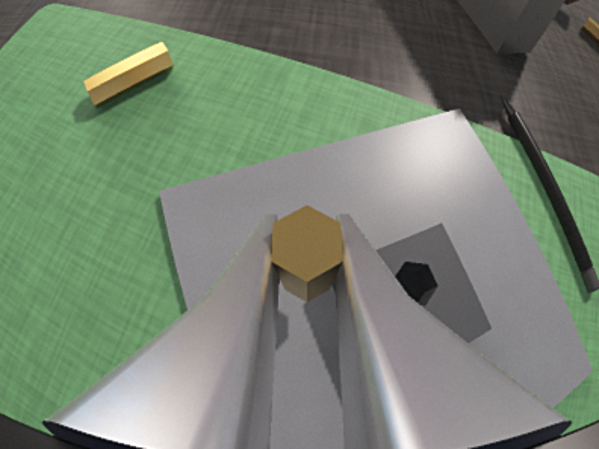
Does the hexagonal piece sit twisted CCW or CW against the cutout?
It sits twisted 20° CW.
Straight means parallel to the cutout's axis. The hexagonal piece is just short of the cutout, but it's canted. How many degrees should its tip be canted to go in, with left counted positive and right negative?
+5°
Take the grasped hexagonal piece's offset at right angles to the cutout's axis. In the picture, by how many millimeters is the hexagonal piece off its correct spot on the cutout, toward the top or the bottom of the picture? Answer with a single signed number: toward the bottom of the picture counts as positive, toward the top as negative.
-1.8 mm
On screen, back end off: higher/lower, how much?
Lower, 2°
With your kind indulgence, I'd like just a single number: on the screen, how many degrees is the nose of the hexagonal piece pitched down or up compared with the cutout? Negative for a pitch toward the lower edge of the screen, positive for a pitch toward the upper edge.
+2°
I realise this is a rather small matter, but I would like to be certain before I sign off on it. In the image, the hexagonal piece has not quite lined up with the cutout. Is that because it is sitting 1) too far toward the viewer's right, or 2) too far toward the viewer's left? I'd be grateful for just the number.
2
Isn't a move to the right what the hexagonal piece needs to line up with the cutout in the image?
Yes
